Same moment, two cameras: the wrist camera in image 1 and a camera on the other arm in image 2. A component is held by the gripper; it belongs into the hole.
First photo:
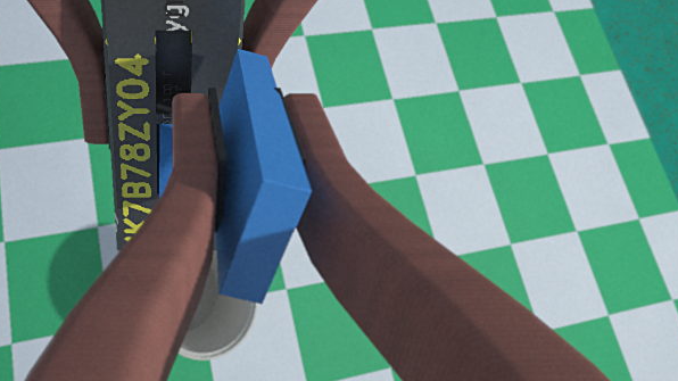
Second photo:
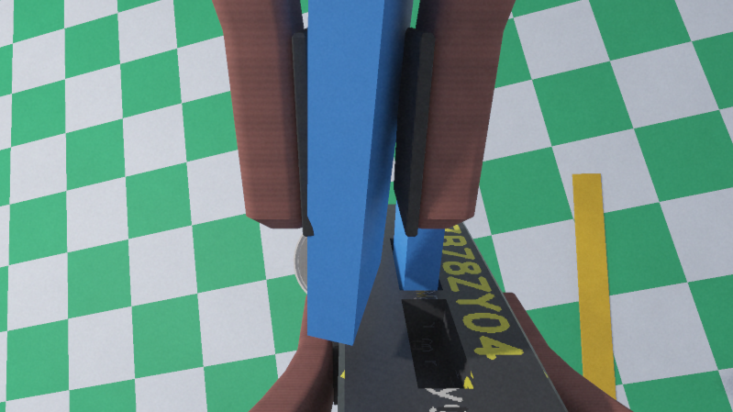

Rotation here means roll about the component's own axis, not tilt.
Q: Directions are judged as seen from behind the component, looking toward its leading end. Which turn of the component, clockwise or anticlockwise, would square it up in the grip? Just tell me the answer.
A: Anticlockwise
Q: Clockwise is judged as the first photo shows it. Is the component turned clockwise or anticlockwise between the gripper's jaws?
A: Clockwise
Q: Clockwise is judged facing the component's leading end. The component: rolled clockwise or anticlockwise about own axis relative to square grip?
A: Anticlockwise
